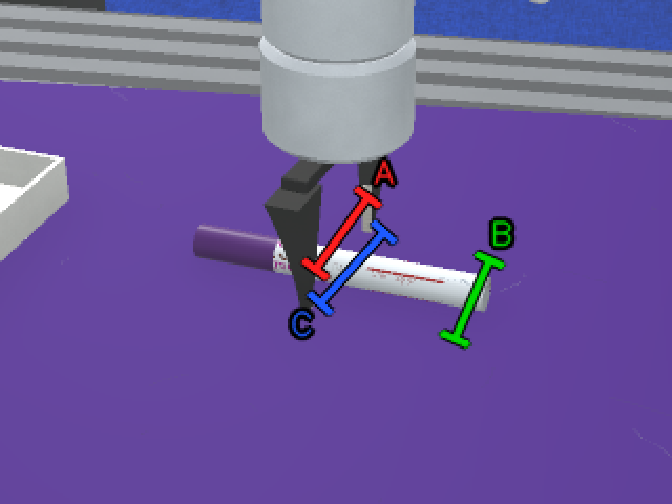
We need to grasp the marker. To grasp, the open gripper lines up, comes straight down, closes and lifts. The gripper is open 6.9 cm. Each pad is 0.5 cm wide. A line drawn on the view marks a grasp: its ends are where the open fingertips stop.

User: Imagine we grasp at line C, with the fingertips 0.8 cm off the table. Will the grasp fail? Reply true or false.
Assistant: false
